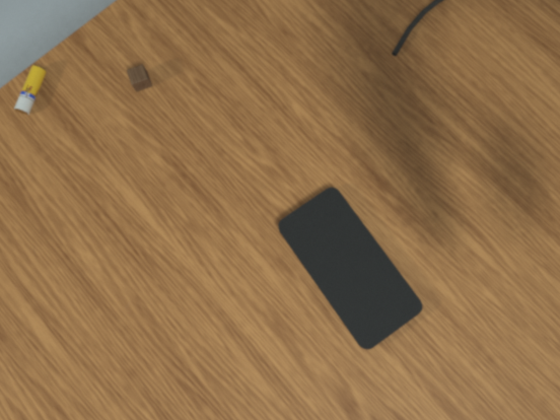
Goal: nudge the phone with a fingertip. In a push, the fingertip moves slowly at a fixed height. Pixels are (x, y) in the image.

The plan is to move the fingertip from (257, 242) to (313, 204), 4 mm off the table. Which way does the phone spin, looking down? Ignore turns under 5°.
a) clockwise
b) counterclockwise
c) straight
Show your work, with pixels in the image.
In the image, it goes mostly right.
The center of mass is at (348, 265).
The push's line passes above the center of mass.
Pushing right, above the center of mass, turns it clockwise.
Answer: a
